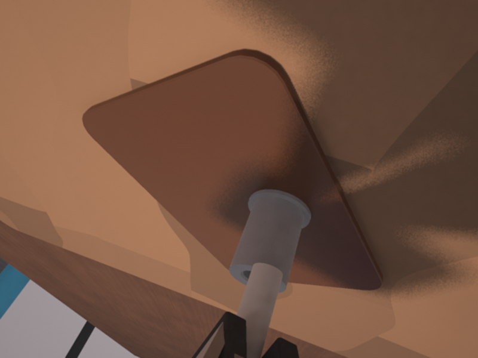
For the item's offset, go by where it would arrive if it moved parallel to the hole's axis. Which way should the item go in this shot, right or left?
It should go left.

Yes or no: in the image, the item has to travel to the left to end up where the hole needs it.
Yes

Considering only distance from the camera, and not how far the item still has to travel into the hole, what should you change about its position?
Move it farther from the camera

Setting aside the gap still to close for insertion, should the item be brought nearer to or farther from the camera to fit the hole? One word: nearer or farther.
farther

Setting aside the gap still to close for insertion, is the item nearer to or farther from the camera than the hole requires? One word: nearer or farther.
nearer
